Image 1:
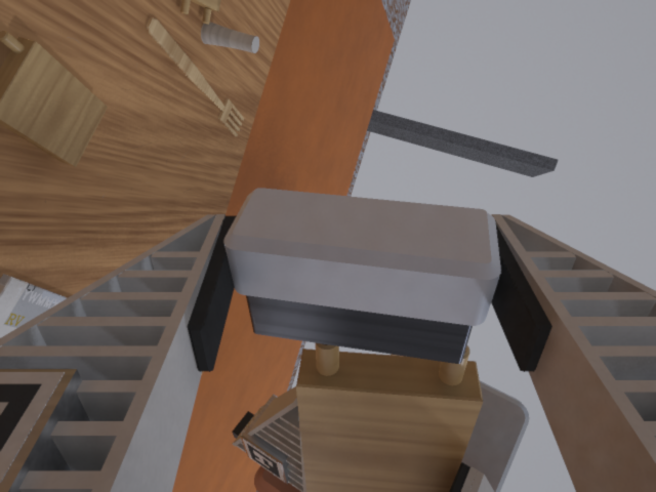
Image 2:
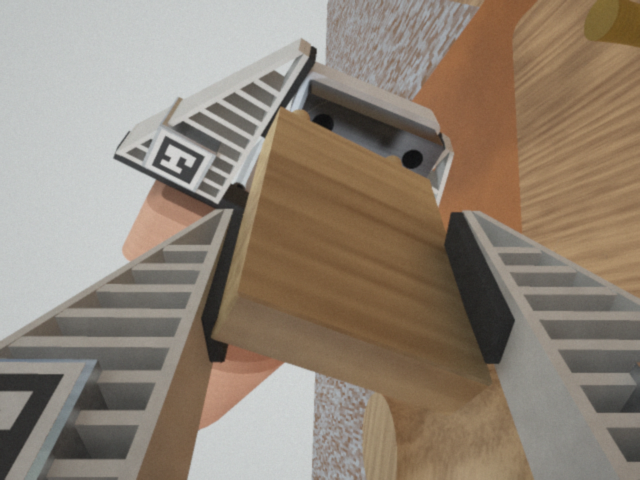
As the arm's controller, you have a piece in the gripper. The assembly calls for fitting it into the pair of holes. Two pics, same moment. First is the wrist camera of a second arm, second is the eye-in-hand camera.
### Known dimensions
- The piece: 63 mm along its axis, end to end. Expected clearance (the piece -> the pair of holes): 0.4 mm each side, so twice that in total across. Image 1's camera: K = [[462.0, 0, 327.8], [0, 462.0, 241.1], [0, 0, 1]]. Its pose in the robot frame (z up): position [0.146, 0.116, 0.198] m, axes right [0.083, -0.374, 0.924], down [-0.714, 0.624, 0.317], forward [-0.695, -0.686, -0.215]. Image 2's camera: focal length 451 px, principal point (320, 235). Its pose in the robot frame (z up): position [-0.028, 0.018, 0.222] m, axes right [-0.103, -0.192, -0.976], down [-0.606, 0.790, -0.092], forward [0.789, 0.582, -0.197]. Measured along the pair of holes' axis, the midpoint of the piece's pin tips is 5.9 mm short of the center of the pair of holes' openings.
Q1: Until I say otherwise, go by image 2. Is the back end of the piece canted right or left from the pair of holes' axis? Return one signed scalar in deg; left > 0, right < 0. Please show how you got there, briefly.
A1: Tip at (347, 141)
50 mm back along its center line: (353, 290)
If it were straight, that would be at (359, 280)
The difference has a component of 7.3 px left
At about 6.56 px/mm, that's 7.3 / 6.56 = 1.1 mm
Its back end leans asin(1.1 / 50) = 1° that way, so its tip points right
Final answer: 1
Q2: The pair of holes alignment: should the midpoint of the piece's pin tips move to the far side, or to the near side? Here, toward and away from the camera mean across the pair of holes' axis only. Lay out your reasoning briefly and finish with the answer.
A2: Image 2: tip at (347, 141), pair of holes at (368, 142)
Image 1: tip at (391, 342), pair of holes at (358, 321)
Let g be the gap along the axis, d the offset away from image 2's camera, and s the offset to the right in image 2
s ≈ -5.2 mm
In image 2 it looks -1.3 mm out along the axis: 0.42 g + 0.9 d + 0.05 s = -1.3
In image 1 it looks 3.8 mm out along the axis: 0.62 g + 0.61 d - 0.49 s = 3.8
Solving: g = 5.8 mm, d = -3.9 mm
Final answer: Far side
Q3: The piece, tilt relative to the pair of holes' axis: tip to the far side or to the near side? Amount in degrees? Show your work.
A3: Tip at (347, 141)
50 mm back along its center line: (353, 290)
If it were straight, that would be at (359, 280)
The difference has a component of 9.3 px to the far side
At about 4.86 px/mm, that's 9.3 / 4.86 = 1.9 mm
Its back end leans asin(1.9 / 50) = 2° that way, so its tip points to the near side
Final answer: 2° to the near side
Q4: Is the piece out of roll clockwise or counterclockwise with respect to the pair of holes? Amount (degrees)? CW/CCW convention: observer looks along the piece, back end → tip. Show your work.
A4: Across its tip, its midline runs from (290, 113) to (399, 166)
Matched to the pair of holes, that would run from (288, 118) to (402, 162)
So it's rolled about 5° clockwise
Final answer: 5° clockwise
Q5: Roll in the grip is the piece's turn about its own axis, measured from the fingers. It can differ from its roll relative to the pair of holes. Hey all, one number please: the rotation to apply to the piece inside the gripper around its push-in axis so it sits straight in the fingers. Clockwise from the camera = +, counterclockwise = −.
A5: -27°
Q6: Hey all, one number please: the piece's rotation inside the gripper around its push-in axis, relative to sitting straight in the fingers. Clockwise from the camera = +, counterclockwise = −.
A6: 27°
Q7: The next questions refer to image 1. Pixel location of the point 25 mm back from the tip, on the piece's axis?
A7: (383, 412)
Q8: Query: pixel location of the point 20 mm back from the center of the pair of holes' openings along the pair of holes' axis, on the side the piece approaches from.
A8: (356, 379)
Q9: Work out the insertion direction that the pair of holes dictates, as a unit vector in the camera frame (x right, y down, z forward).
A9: [-0.02, -0.75, -0.67]
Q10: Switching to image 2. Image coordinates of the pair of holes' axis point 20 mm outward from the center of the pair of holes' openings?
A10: (375, 181)
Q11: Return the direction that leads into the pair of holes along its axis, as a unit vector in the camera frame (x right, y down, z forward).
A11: [0.01, -0.59, 0.81]
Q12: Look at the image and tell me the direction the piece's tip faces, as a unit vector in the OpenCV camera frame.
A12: [0.03, -0.62, 0.78]
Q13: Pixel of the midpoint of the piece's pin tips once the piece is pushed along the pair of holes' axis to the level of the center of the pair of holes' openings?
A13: (346, 131)
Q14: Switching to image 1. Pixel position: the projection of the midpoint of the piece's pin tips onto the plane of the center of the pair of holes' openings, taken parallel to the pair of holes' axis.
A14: (393, 323)
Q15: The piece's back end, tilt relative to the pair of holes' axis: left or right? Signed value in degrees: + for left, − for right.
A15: 0
